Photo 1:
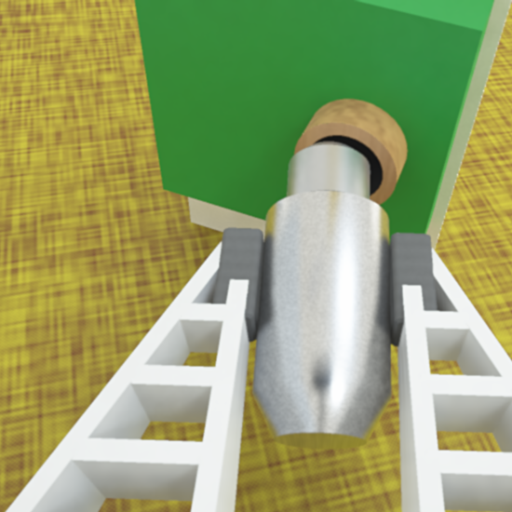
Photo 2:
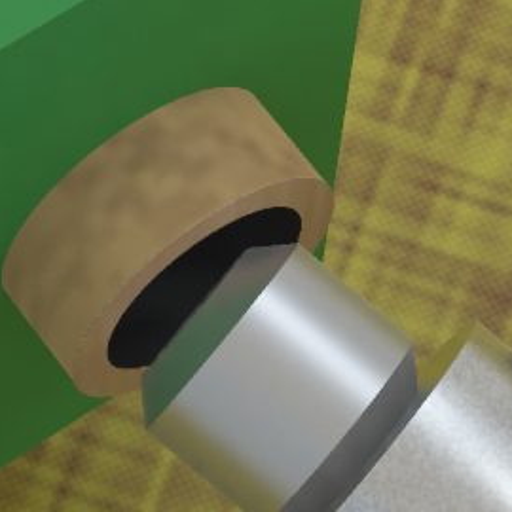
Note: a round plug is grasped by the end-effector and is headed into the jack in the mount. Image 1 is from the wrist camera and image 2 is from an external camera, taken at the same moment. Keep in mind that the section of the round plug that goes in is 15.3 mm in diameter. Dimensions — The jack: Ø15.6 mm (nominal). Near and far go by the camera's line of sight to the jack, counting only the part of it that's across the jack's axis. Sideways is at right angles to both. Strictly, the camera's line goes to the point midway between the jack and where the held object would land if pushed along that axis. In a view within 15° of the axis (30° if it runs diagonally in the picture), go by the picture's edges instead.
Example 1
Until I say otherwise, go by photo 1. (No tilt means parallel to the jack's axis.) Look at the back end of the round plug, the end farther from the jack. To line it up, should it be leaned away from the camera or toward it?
Toward it
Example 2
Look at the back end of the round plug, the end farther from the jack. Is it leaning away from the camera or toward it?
Away
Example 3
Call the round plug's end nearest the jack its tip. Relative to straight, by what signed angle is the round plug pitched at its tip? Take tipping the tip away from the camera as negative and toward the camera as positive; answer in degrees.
+10.8°
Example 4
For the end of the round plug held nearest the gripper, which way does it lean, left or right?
right
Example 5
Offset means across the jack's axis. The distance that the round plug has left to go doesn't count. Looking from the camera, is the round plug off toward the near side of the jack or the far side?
Near side
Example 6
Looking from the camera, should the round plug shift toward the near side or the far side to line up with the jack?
Far side
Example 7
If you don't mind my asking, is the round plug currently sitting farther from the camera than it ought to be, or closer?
closer
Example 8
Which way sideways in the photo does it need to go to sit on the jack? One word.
right
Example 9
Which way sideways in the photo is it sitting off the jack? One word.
left
